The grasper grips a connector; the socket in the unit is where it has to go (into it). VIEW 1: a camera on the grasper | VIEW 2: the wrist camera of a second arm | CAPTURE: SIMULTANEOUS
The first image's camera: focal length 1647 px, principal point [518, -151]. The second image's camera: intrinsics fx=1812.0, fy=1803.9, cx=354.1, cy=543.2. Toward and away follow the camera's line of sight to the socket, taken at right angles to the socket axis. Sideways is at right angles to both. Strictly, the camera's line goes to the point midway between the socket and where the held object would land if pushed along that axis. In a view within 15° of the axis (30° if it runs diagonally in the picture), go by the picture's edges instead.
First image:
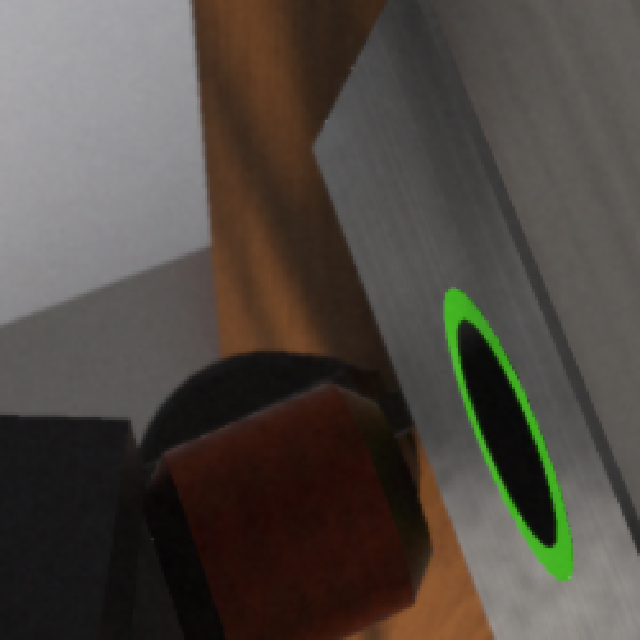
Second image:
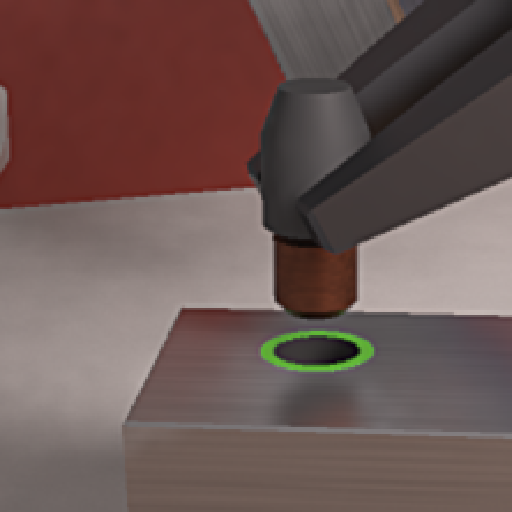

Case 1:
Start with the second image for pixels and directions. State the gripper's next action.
It's lined up and straight, so slide it straight in.
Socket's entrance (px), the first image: [505, 431]
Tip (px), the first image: [400, 478]
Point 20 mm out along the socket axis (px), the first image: [179, 577]
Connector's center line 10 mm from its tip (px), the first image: [235, 552]
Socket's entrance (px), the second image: [316, 350]
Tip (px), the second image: [316, 310]
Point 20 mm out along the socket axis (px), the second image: [315, 227]
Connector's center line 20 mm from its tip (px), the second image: [315, 184]
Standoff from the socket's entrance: 7 mm
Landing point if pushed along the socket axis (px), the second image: [316, 350]
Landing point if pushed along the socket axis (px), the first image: [505, 431]
